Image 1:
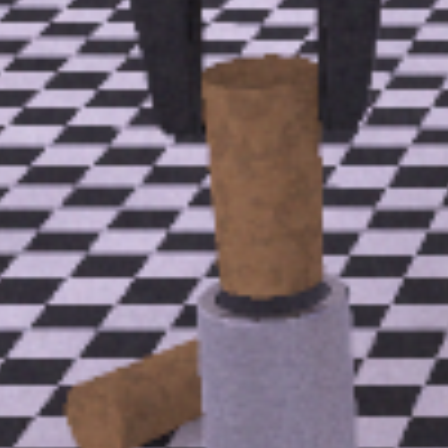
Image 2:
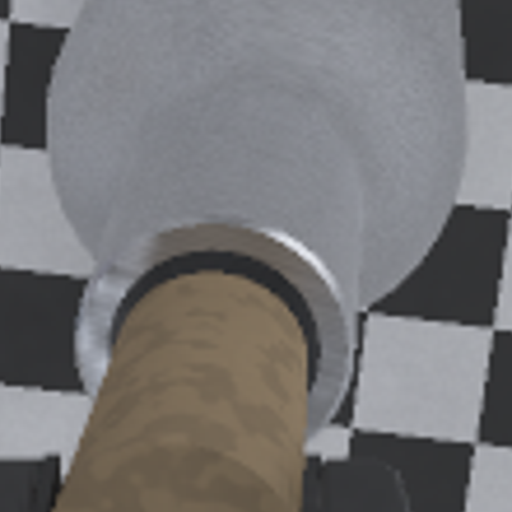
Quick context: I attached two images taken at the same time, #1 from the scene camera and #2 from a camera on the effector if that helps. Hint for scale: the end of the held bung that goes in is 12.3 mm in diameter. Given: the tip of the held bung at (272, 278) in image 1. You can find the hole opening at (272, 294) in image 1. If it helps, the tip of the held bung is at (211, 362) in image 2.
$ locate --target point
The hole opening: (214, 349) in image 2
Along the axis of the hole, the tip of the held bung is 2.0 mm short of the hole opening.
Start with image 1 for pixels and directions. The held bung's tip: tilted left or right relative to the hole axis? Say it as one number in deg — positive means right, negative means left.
0
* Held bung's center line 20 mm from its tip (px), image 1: (262, 112)
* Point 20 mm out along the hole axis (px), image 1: (263, 128)
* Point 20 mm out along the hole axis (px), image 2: (184, 500)
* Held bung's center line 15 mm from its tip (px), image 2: (189, 474)
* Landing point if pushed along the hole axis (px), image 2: (214, 349)
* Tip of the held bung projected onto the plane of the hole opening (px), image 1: (272, 294)
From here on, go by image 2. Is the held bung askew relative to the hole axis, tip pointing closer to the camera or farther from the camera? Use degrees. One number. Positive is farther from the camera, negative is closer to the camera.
0
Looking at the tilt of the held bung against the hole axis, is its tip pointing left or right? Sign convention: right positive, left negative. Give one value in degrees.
0
